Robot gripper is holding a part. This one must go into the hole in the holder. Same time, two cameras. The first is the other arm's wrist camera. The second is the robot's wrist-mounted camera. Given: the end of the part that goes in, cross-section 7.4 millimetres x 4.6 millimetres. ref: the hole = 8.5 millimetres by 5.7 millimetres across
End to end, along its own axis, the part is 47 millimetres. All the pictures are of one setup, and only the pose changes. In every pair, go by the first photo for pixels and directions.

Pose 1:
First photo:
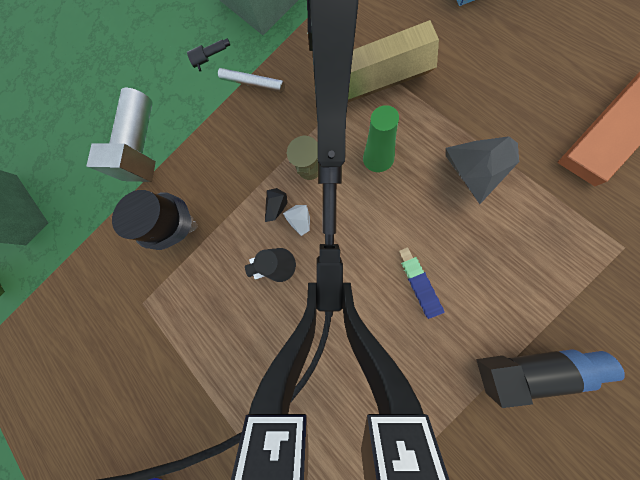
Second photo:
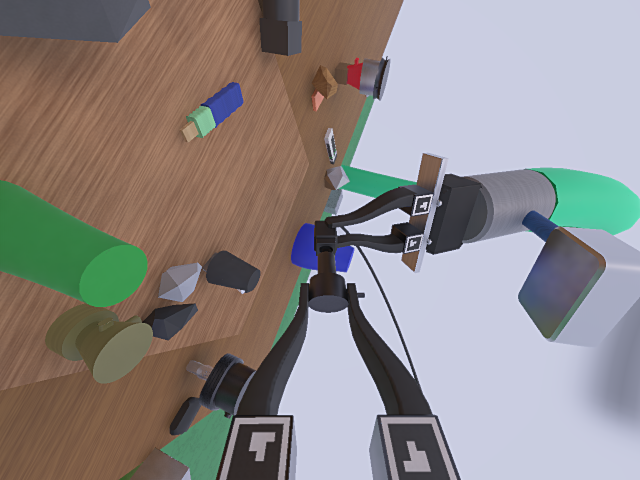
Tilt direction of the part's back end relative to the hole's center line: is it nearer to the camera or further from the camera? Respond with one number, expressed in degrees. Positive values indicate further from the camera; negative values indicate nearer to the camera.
0
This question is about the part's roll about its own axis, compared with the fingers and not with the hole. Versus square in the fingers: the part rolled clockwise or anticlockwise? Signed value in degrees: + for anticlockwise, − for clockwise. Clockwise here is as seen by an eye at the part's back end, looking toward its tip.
0
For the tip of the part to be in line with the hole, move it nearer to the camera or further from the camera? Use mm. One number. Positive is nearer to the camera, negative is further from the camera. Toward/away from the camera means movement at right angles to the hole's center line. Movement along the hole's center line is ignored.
0.0
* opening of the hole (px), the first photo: [329, 246]
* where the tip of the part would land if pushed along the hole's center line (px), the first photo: [329, 246]

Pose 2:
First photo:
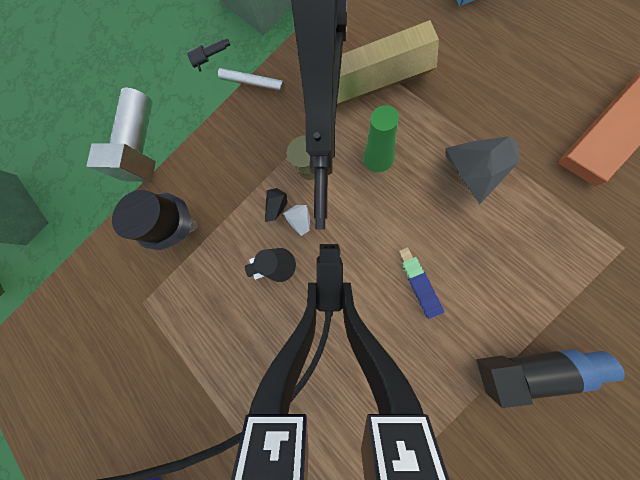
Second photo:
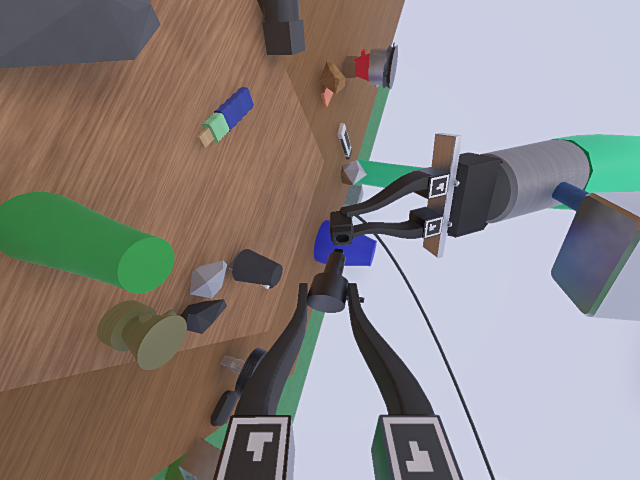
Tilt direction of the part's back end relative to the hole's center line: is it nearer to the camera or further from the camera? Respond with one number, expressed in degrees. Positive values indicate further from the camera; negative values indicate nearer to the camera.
9
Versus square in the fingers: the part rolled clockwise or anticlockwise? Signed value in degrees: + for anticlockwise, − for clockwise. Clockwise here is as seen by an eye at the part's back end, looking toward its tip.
0
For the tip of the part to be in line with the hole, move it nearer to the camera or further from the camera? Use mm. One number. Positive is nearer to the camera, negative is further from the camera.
2.9
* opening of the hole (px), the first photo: [329, 246]
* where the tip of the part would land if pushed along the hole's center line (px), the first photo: [320, 245]

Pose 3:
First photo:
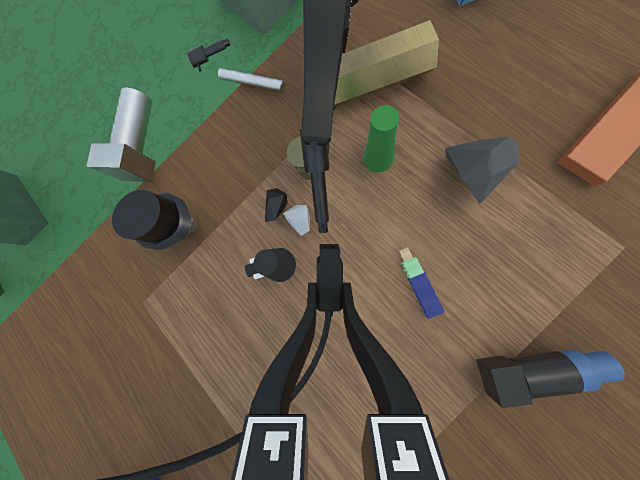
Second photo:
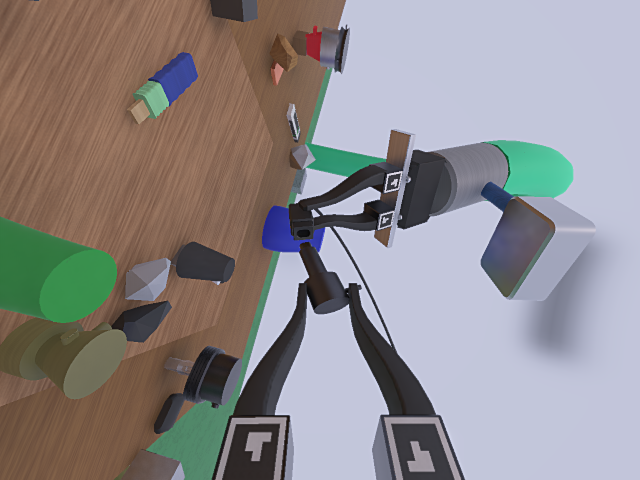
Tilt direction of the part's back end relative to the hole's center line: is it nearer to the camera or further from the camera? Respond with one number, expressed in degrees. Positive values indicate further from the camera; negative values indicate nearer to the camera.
-11
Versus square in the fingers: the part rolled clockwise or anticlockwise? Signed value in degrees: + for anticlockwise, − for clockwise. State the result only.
-2
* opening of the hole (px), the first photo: [329, 246]
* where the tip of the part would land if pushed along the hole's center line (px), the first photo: [323, 246]

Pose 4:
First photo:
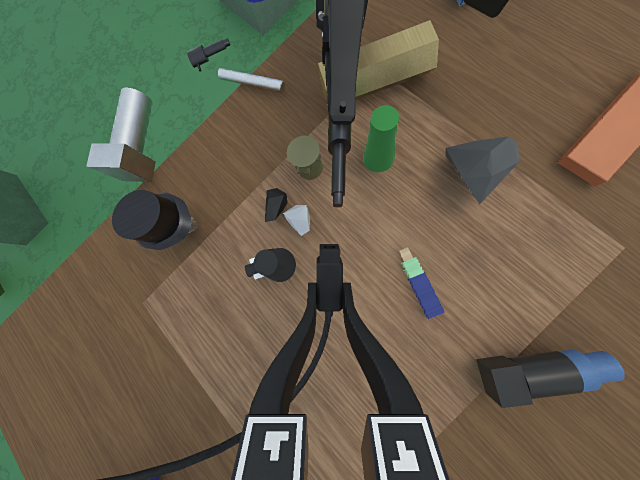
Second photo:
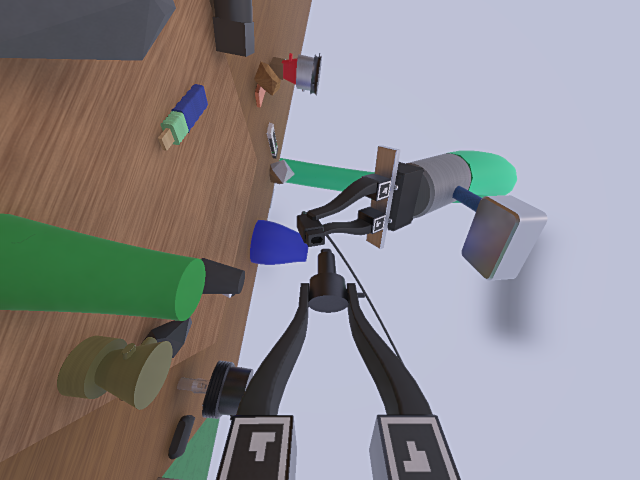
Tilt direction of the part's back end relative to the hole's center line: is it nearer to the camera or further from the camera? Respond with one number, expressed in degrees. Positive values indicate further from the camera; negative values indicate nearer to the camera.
17
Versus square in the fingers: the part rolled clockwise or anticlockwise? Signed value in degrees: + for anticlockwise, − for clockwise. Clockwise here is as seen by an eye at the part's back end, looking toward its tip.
0
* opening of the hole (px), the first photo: [329, 246]
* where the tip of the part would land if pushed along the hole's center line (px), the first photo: [337, 246]

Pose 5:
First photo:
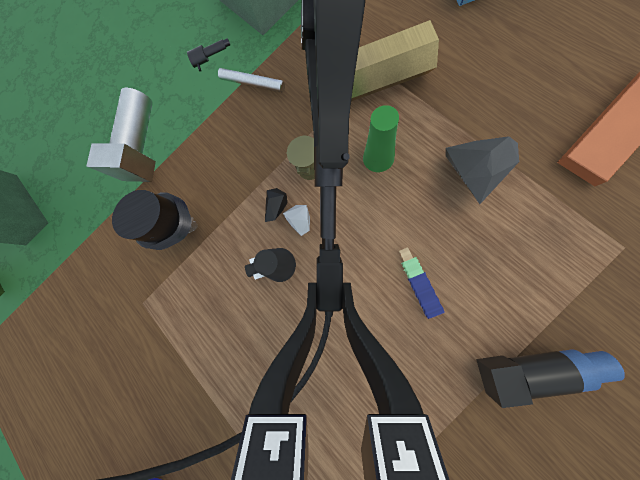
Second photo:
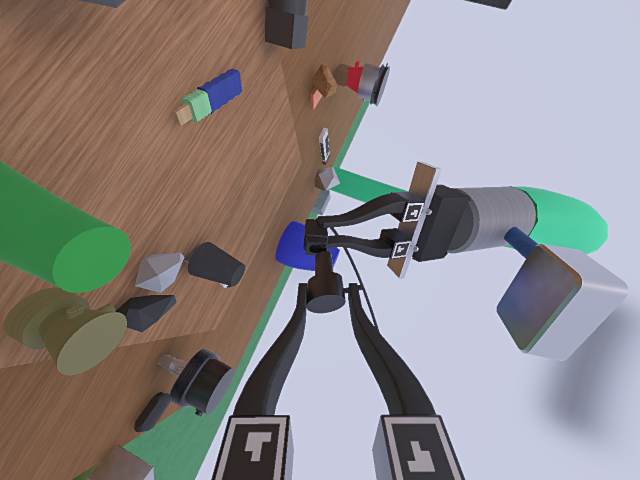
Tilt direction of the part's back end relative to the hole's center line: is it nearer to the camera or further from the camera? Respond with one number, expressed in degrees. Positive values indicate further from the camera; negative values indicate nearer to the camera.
0
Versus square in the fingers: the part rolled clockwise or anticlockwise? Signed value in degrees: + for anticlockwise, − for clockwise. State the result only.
15
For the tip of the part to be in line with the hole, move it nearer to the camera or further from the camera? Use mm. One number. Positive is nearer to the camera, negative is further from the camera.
-4.8
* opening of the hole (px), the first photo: [329, 246]
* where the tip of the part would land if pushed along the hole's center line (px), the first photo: [327, 248]
